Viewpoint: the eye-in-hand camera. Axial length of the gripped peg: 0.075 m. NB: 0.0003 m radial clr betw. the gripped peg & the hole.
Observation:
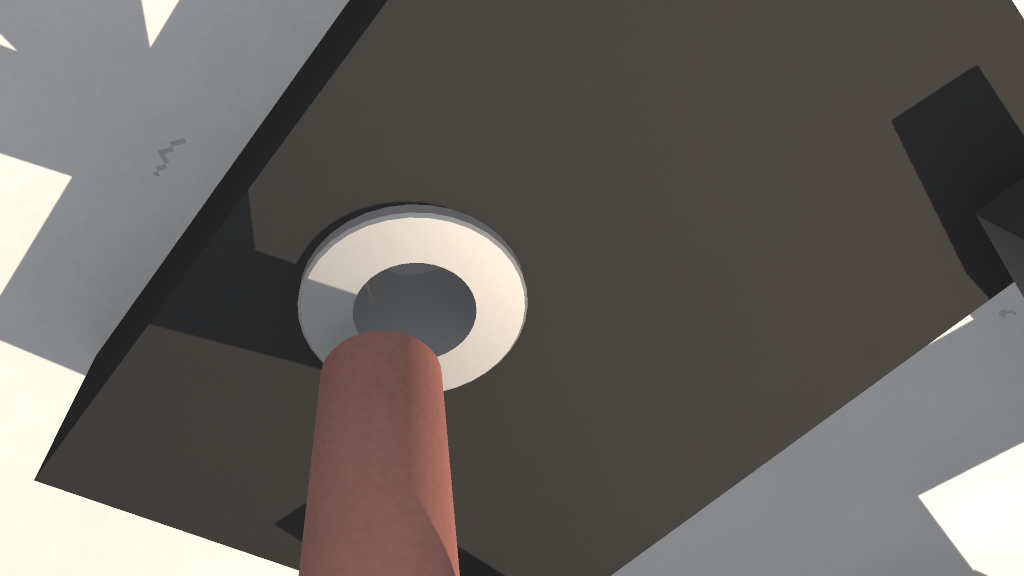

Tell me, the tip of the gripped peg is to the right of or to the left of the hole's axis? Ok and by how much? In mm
left, 4.0 mm
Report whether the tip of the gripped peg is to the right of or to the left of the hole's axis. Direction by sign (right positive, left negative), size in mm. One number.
-4.0
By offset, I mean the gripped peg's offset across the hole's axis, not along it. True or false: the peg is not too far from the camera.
False
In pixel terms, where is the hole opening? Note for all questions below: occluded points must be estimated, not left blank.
(415, 314)
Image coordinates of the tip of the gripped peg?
(382, 365)
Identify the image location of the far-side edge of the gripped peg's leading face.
(383, 396)
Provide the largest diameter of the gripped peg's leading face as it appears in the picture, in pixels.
84 px
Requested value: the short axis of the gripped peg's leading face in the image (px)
62 px
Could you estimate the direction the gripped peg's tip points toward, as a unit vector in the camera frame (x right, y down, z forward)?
[-0.13, -0.58, 0.81]
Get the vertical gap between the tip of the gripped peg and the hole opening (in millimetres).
2.5 mm
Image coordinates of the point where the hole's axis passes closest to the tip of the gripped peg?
(416, 327)
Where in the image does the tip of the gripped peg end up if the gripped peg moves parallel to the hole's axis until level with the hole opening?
(382, 352)
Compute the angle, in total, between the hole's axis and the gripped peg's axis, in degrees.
0.1 degrees
